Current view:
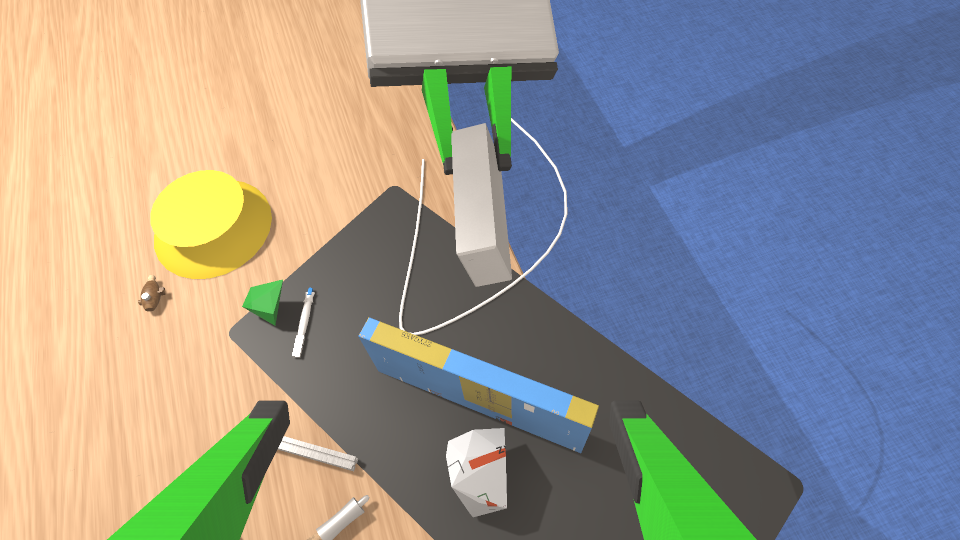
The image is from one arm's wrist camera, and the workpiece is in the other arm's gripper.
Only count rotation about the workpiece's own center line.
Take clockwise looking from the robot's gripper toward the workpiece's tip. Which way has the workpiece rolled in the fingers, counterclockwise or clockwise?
Clockwise
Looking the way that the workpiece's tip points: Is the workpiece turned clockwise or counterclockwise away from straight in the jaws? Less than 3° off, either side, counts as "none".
Clockwise
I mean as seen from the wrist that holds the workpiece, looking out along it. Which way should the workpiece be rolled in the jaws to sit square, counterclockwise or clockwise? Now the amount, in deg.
22° counterclockwise
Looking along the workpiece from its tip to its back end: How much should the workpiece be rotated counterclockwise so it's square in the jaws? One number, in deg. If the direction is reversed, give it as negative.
-22
